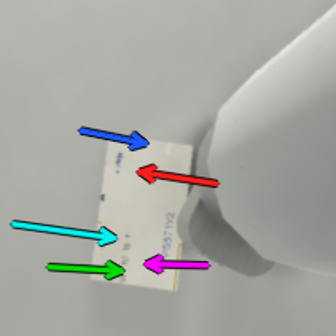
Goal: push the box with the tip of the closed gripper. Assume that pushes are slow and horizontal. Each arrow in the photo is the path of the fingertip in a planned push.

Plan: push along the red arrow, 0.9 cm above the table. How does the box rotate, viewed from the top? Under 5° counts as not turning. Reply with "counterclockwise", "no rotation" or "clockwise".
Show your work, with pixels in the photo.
The push goes from (216, 183) to (140, 171).
In the photo, it goes mostly left.
The center of mass is at (141, 211).
The push's line passes above the center of mass.
Pushing left, above the center of mass, turns it counterclockwise.
Answer: counterclockwise
